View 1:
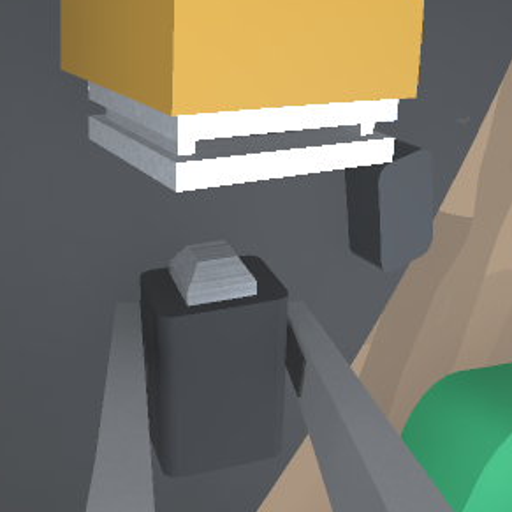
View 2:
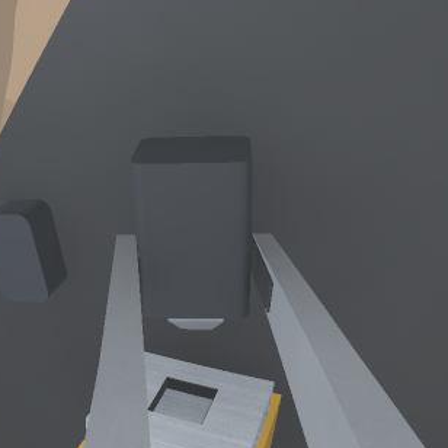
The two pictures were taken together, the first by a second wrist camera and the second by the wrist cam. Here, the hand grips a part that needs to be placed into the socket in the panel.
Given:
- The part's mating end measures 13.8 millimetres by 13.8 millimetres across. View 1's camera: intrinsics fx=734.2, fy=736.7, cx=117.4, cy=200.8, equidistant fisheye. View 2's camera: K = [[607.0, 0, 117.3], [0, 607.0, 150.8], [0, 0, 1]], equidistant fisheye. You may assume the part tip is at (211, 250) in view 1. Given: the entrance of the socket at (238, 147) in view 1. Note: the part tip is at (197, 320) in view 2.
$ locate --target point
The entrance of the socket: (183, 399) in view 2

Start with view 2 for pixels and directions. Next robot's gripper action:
Swing the part's tail end 4.6° right, pivoting on its tip. Turn it 13.8° clockwise, as seen from its tail end. Move the part 2 mm left and 7 mm closer to the camera. Then push it straight in.

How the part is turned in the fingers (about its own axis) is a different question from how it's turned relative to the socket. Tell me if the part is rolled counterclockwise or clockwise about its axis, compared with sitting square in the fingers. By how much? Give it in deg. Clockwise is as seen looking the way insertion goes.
10.3° clockwise
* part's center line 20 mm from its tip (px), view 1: (212, 338)
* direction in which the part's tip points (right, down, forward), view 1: [-0.07, -0.93, -0.36]
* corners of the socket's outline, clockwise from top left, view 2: (167, 377), (217, 389), (201, 423), (148, 409)
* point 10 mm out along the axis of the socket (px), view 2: (186, 372)
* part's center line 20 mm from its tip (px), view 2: (196, 253)
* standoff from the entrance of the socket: 22 mm
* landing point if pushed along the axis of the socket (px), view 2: (192, 384)
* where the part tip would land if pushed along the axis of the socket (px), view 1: (217, 138)
